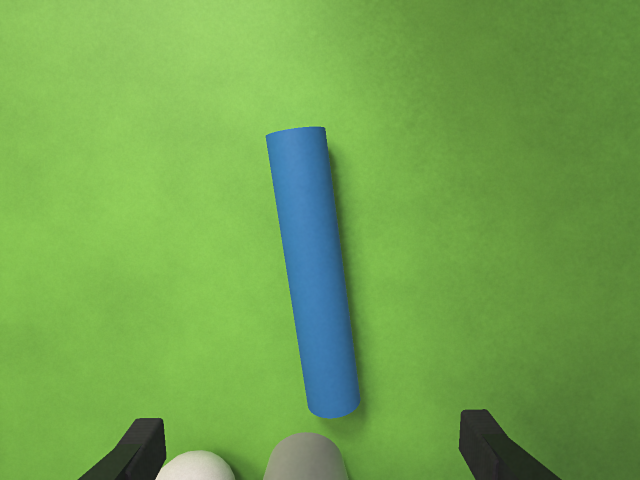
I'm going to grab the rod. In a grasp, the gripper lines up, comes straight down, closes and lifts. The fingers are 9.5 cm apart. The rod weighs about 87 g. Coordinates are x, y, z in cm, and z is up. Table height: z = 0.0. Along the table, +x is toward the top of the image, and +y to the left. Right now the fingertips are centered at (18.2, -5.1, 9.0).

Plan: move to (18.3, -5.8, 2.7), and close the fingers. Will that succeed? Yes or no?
No

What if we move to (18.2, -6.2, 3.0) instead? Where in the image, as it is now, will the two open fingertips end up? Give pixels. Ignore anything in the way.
(239, 350) and (432, 346)

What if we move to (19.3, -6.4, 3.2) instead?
(240, 329) and (437, 325)

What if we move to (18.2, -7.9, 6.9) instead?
(264, 397) and (510, 391)

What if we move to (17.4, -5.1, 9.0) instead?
(168, 456) and (456, 448)
